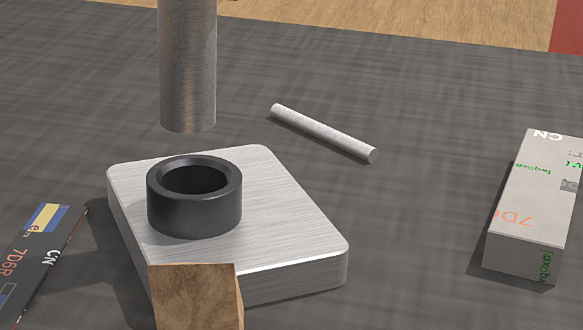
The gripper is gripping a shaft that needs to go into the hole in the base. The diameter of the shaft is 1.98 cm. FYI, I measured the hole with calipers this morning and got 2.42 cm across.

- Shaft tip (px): (187, 121)
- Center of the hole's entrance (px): (194, 175)
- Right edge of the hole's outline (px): (227, 175)
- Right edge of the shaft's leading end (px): (215, 121)
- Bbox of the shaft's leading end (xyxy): [159, 109, 215, 133]
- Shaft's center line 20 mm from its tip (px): (187, 69)
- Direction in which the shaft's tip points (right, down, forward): [-0.06, 0.87, 0.48]
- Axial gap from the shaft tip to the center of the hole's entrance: 21.9 mm
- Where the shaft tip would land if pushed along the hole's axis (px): (188, 175)
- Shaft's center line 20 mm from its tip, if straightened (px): (186, 68)
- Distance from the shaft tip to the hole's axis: 2.1 mm
